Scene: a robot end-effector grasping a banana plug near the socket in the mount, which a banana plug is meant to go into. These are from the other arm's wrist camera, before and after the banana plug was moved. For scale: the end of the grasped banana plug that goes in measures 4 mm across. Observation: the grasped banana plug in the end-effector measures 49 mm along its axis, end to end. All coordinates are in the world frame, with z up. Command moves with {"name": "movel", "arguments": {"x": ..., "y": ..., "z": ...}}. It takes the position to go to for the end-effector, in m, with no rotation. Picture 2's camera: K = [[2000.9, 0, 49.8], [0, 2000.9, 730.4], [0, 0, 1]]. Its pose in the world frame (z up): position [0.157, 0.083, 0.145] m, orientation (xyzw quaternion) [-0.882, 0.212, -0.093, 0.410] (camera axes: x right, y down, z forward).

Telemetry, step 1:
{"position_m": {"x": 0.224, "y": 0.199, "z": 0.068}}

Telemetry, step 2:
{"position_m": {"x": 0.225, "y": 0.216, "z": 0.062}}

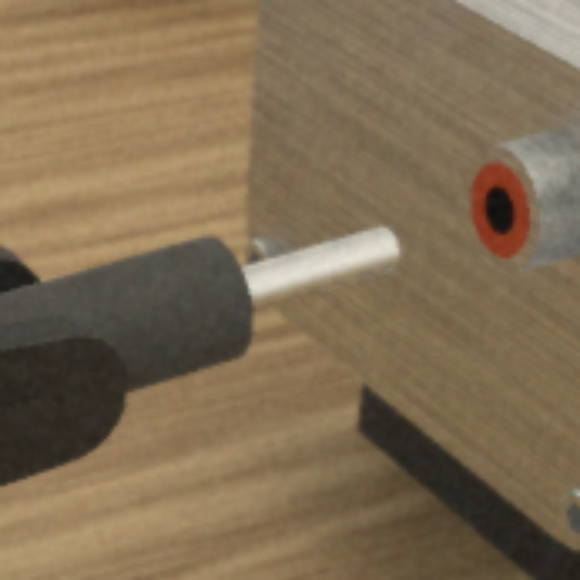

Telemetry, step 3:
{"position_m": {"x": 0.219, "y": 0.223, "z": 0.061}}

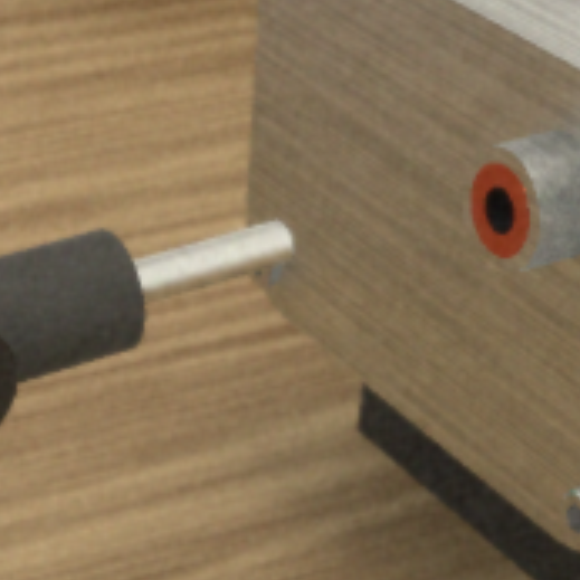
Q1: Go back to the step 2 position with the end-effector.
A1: {"name": "movel", "arguments": {"x": 0.225, "y": 0.216, "z": 0.062}}
